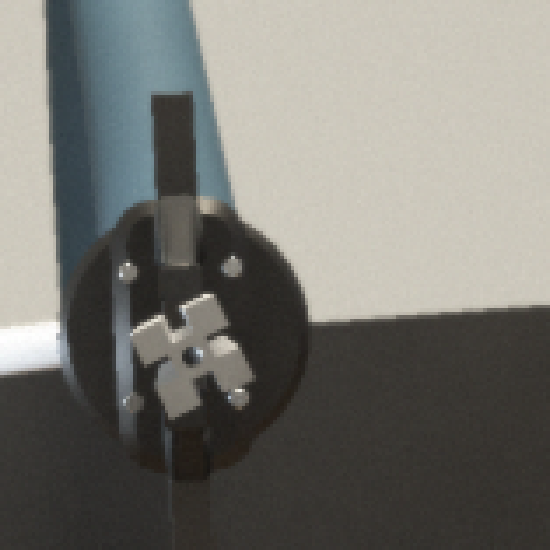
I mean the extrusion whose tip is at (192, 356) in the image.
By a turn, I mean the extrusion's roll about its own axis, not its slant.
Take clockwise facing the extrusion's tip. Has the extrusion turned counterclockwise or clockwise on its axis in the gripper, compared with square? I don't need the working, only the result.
Counterclockwise
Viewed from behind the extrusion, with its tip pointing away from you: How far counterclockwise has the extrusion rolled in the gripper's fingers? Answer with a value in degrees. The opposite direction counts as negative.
-23
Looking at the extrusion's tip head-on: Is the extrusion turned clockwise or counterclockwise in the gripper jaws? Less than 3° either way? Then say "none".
Counterclockwise
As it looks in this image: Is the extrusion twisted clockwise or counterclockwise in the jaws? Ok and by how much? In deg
Counterclockwise, 23°
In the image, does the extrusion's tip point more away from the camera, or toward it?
Toward
